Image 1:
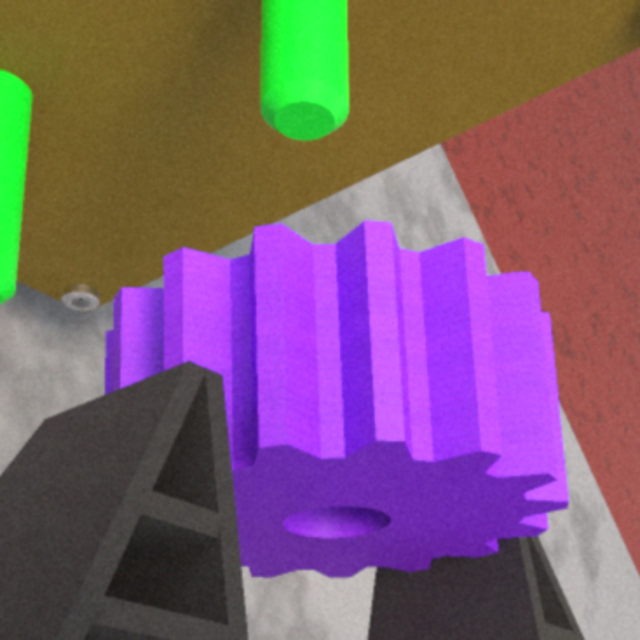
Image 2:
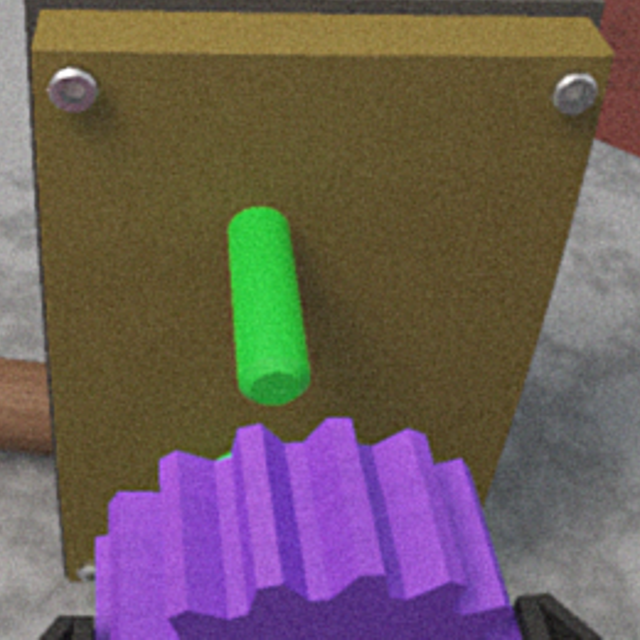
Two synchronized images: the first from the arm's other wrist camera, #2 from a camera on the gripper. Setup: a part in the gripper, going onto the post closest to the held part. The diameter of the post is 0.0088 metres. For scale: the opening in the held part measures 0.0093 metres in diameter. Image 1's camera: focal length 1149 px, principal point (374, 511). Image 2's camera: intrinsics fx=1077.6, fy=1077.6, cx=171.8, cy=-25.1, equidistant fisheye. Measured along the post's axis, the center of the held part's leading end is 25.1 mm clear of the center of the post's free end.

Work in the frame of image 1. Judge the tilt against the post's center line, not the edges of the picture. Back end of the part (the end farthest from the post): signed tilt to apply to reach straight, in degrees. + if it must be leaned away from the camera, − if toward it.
-2°
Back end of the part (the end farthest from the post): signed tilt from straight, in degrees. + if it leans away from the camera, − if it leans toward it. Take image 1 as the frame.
2°
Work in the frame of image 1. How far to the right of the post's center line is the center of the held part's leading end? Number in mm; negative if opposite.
2.1
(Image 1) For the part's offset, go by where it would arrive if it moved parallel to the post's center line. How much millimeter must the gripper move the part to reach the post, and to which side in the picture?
2.1 mm to the left
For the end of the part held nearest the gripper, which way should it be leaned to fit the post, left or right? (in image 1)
left
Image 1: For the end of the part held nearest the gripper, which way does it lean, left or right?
right
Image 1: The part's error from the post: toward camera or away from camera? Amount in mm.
Toward camera, 2.4 mm.
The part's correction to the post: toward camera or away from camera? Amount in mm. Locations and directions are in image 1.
Away from camera, 2.4 mm.
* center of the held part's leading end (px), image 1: (329, 337)
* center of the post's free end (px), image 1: (304, 121)
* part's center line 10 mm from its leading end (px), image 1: (333, 441)
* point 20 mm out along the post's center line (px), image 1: (305, 300)
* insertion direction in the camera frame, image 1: [-0.02, -0.94, 0.33]
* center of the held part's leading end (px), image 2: (290, 541)
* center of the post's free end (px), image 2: (275, 388)
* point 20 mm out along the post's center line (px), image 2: (288, 520)
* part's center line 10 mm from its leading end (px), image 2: (302, 622)
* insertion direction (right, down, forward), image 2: [0.00, -0.42, 0.91]
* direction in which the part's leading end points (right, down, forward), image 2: [-0.04, -0.42, 0.91]
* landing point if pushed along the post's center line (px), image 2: (273, 370)
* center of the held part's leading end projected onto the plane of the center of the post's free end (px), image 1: (326, 105)
